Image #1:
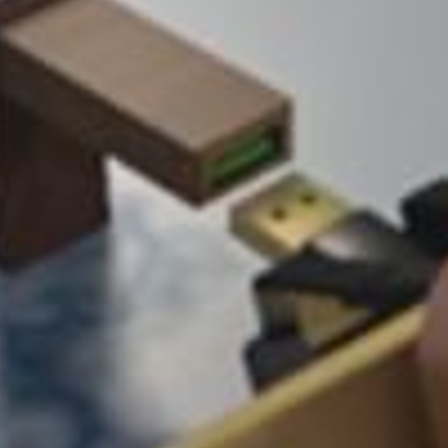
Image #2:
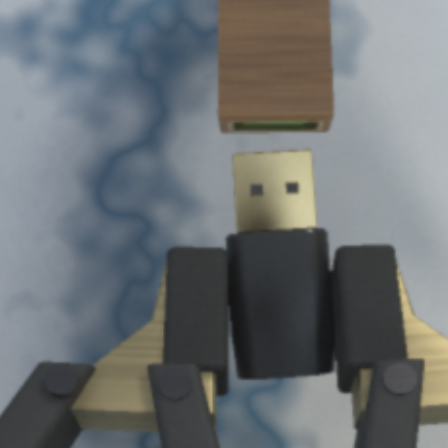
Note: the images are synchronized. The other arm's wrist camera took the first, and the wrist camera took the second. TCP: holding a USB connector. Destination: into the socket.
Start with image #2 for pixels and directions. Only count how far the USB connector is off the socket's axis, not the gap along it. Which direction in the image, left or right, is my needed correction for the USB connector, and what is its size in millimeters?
Right, 1 mm
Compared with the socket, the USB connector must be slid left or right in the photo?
Right
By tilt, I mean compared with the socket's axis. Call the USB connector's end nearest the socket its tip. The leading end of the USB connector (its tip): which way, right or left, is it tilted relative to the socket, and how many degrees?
Left, 3°
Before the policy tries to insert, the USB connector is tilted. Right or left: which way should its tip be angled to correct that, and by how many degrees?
Right, 3 degrees
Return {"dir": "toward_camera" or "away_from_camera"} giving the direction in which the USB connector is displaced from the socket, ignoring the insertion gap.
{"dir": "away_from_camera"}
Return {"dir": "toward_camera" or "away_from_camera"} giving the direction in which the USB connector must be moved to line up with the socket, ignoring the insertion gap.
{"dir": "toward_camera"}
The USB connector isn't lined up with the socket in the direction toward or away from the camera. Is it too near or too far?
Too far
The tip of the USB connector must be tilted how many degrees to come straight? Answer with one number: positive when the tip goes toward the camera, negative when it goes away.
-6°
